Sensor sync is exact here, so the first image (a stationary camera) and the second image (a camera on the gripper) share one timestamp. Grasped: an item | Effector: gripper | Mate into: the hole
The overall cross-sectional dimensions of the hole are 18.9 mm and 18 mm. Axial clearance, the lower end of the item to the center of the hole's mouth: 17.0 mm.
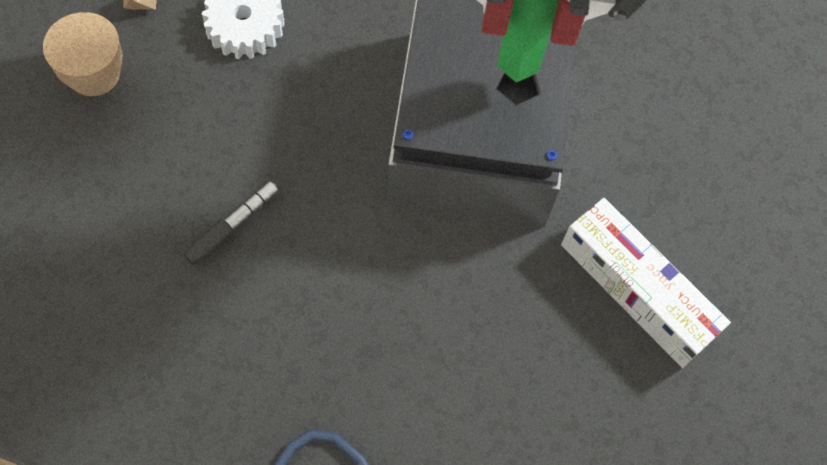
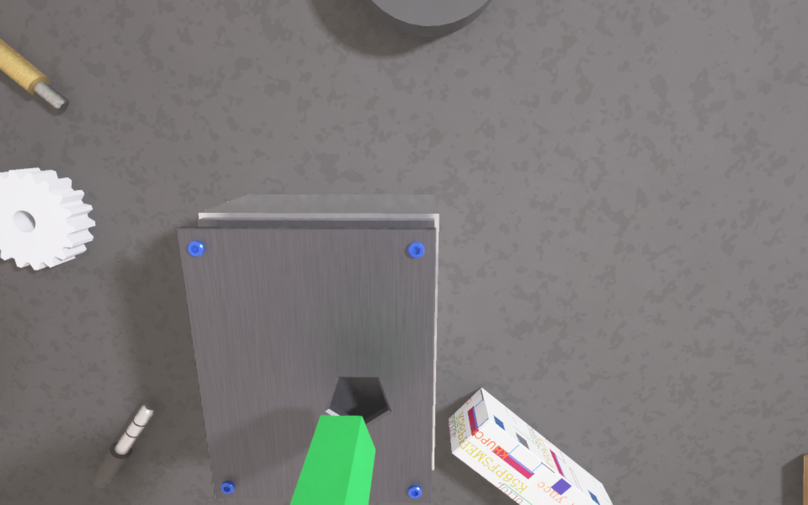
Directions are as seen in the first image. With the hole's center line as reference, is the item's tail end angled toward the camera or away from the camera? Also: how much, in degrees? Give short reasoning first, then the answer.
Tip at [518, 63]
30 mm back along its center line: [528, 23]
If it were straight, that would be at [528, 23]
The difference has a component of 0.0 px toward the camera
At about 2.12 px/mm, that's 0.0 / 2.12 = 0.0 mm
Its tail end leans asin(0.0 / 30) = 0° that way
=> 0°
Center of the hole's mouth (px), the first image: [518, 84]
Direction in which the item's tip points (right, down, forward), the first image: [-0.04, 0.39, 0.92]
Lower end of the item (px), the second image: [342, 439]
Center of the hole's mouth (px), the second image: [358, 402]
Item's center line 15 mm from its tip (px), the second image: [331, 482]
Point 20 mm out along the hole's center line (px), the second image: [348, 447]
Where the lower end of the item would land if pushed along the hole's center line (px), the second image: [351, 402]
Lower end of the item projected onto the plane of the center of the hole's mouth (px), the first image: [513, 83]
